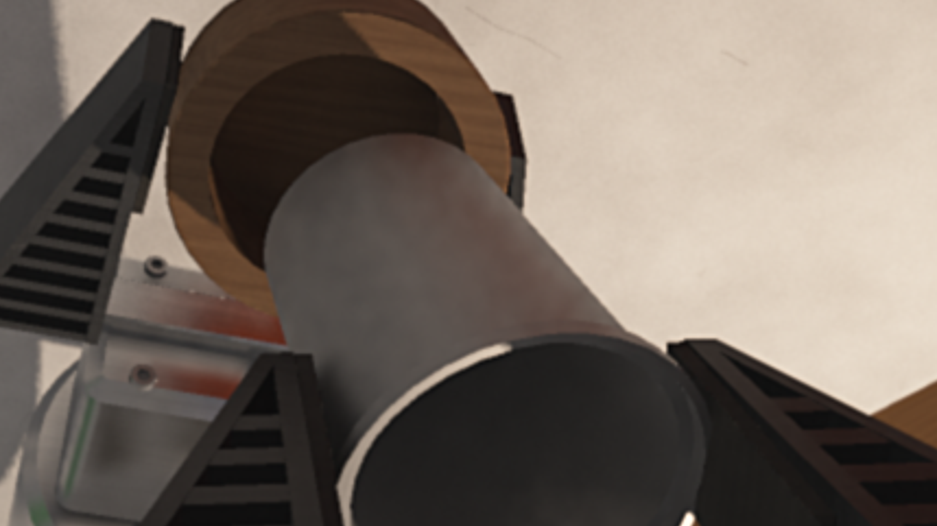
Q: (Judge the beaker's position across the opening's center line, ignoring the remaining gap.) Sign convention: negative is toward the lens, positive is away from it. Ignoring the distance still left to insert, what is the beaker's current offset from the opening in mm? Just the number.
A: 7.7

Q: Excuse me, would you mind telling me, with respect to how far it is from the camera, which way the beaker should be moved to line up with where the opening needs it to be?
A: Nearer the camera

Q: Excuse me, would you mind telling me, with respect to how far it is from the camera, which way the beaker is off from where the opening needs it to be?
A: Too far from the camera

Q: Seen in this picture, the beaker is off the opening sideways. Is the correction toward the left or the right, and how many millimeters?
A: Toward the left, 3.5 mm

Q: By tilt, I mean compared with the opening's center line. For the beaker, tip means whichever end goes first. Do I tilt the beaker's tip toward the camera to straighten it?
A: No.

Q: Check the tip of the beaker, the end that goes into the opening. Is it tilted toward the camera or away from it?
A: Toward the camera

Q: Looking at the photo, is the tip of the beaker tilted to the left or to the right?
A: To the left.

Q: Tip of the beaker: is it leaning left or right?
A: Left.
